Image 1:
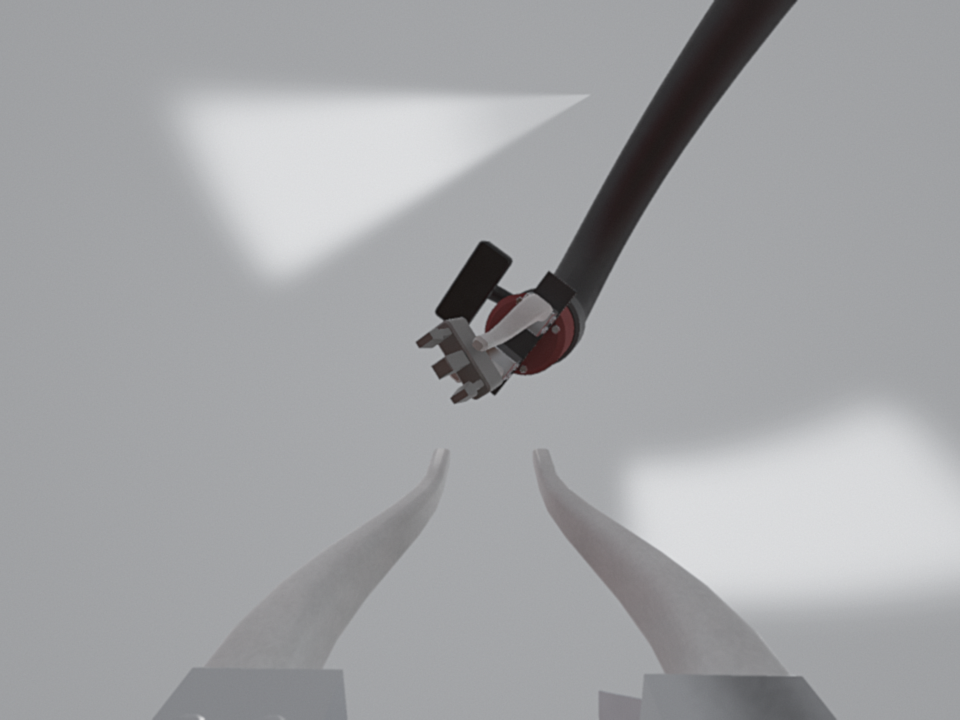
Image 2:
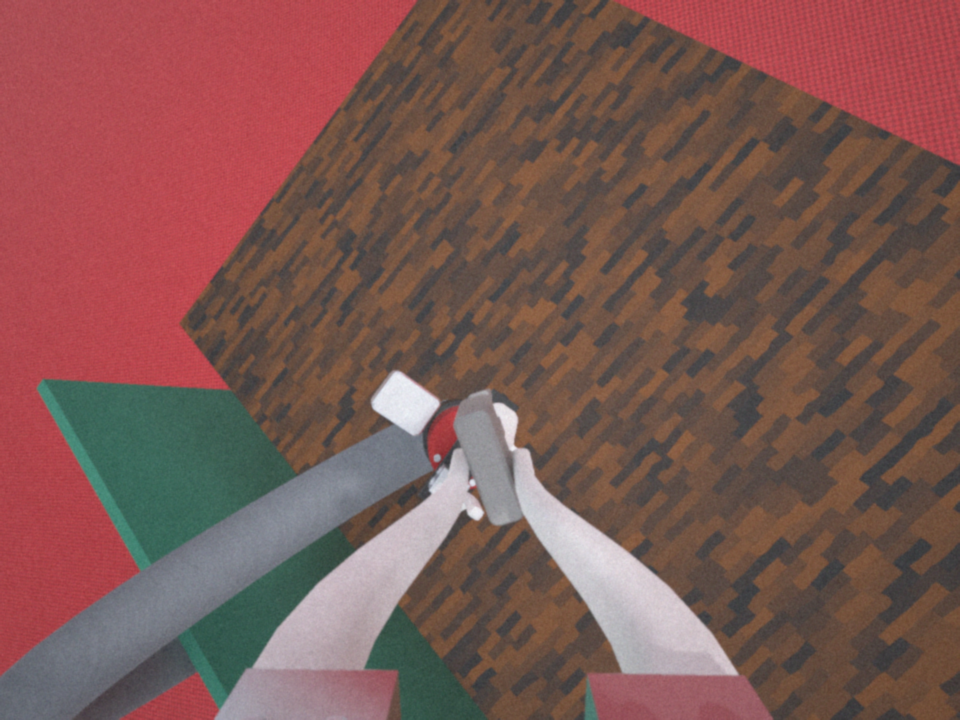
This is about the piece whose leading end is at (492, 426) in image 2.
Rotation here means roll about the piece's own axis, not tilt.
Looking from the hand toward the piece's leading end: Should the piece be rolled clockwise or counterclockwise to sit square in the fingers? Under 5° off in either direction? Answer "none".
clockwise
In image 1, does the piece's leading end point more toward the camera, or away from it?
toward
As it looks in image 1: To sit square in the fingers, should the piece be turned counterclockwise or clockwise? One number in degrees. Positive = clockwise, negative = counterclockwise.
-19
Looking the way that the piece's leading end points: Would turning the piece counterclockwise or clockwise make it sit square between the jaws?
clockwise
